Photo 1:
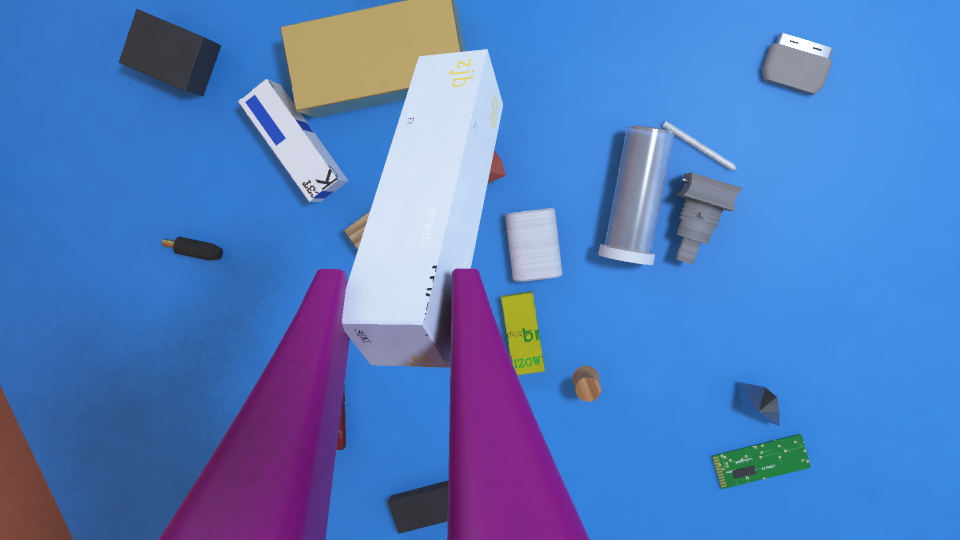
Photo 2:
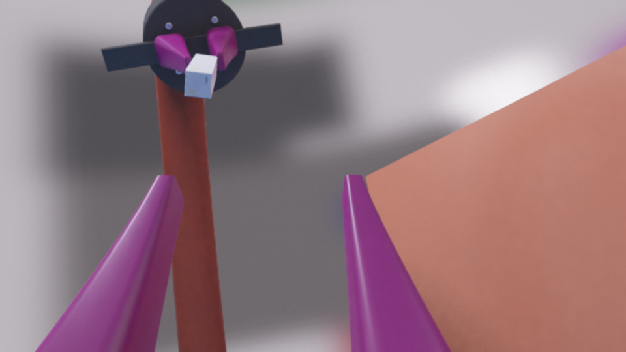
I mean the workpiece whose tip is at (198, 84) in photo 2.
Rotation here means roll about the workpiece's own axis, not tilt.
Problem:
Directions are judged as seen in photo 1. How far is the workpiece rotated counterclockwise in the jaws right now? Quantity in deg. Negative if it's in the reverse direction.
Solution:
15
